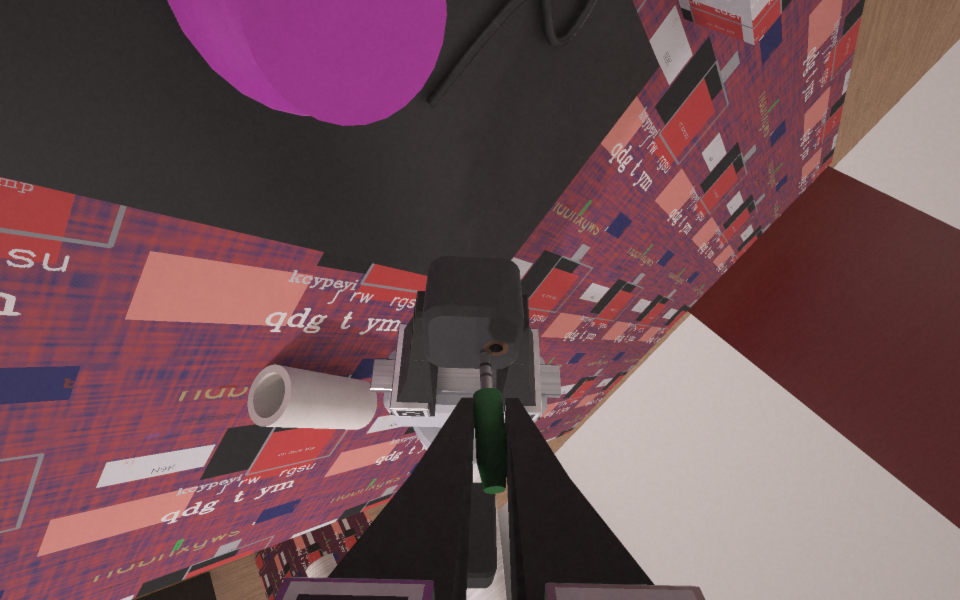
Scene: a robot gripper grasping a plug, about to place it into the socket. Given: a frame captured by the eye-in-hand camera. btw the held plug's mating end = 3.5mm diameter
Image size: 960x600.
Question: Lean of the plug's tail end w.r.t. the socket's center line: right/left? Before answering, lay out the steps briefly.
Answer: Tip at (484, 353)
30 mm back along its center line: (491, 451)
If it were straight, that would be at (484, 451)
The difference has a component of 7.1 px right
At about 3.97 px/mm, that's 7.1 / 3.97 = 1.8 mm
Its tail end leans asin(1.8 / 30) = 3° that way, so its tip points left
=> right
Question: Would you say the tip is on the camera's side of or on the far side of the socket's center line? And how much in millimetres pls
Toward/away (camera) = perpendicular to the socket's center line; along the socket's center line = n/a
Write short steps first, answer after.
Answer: Tip at (484, 353), socket at (496, 348)
Gap along the axis ≈ 0.2 mm
Pushed straight in, it lands at (484, 353)
Its miss has a component of 5.0 px away from the camera
Scale that way ≈ 1.97 px/mm
Offset = 5.0 / 1.97 = 2.5 mm
=> far side, 2.5 mm
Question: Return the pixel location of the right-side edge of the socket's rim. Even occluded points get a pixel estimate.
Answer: (503, 348)
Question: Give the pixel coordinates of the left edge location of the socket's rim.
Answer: (488, 348)
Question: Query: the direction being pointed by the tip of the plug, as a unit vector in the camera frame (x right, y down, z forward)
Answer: [-0.06, -0.73, 0.68]
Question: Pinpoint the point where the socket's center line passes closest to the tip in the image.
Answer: (496, 348)
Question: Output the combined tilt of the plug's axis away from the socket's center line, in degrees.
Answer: 3°
